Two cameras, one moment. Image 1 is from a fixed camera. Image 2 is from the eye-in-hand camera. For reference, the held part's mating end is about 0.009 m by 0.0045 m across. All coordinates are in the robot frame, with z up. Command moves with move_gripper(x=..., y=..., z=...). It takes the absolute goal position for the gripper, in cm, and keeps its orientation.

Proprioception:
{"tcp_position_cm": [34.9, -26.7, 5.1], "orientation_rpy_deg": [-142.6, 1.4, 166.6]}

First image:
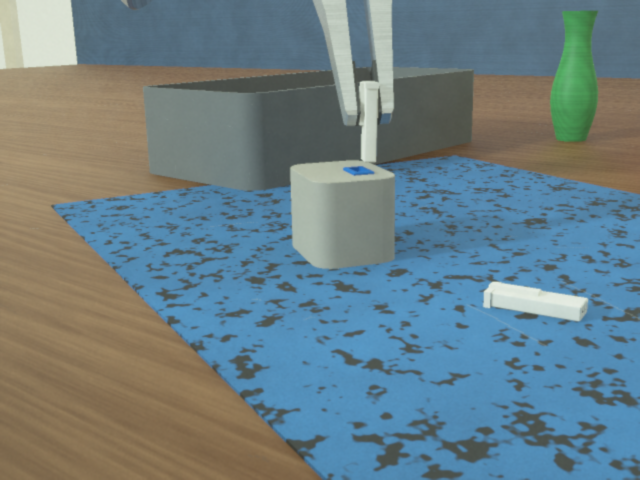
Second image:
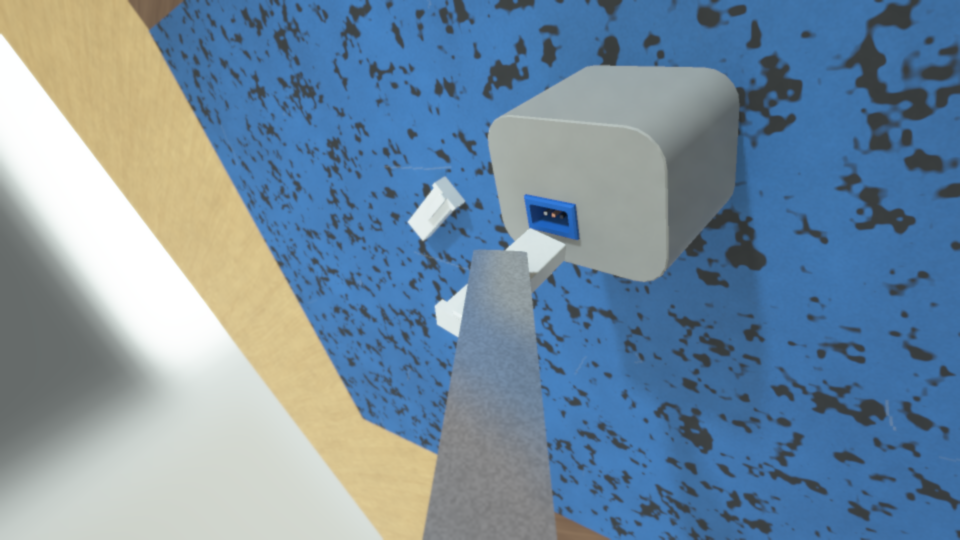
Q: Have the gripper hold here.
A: move_gripper(x=34.9, y=-26.7, z=5.1)
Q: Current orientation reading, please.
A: [-142.6, 1.4, 166.6]
